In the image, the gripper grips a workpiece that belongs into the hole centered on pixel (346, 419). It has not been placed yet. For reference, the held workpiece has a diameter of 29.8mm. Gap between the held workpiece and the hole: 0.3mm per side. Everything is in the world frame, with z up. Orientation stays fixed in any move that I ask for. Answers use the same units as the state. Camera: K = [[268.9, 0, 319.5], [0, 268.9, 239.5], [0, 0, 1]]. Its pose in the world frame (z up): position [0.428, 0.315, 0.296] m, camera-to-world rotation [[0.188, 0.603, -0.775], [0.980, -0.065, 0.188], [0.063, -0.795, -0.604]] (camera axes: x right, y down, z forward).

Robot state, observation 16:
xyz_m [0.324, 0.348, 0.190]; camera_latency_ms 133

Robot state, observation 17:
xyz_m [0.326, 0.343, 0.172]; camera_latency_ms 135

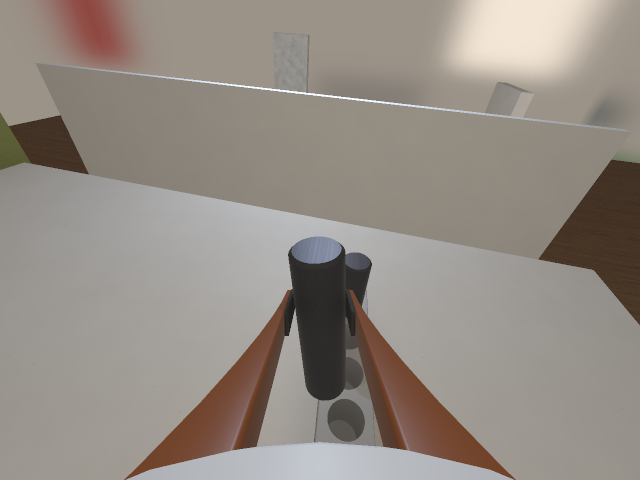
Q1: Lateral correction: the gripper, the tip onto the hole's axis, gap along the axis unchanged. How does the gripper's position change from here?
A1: [0.013, 0.017, 0.000]
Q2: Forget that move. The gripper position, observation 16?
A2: [0.324, 0.348, 0.190]
